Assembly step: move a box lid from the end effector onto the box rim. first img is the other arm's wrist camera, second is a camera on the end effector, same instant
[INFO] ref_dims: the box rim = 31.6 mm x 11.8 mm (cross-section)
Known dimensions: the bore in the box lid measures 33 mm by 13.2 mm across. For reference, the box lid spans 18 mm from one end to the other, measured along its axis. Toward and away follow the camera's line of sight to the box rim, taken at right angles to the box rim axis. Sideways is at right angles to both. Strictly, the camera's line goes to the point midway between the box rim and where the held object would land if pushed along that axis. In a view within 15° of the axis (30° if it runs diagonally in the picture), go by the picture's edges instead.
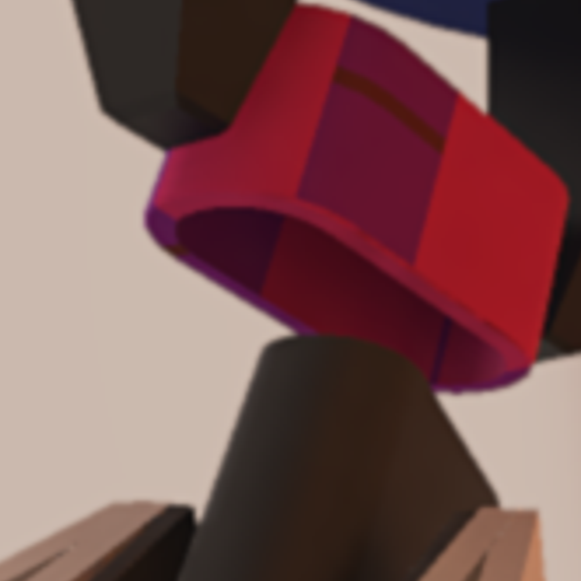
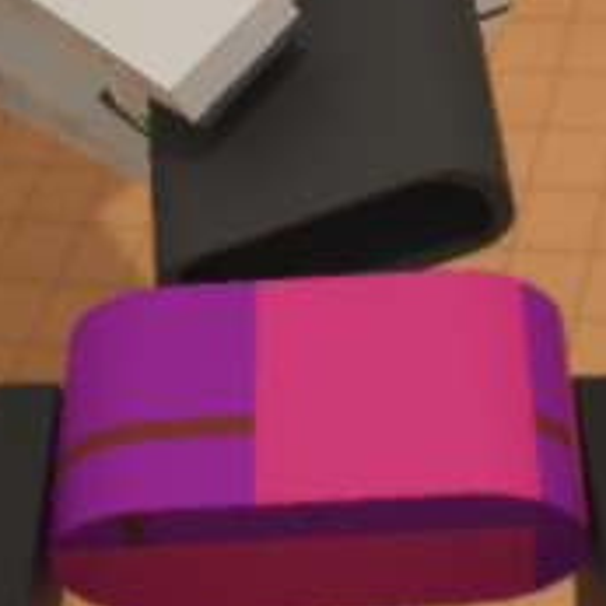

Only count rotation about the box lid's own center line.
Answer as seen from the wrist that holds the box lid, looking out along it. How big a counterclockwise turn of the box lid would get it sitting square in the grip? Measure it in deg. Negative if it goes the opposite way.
-4.7
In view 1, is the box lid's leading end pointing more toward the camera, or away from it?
Toward
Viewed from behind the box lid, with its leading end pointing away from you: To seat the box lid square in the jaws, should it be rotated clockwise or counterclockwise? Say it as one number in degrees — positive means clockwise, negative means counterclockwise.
4.7
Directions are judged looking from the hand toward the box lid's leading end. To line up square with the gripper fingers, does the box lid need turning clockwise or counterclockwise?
Clockwise
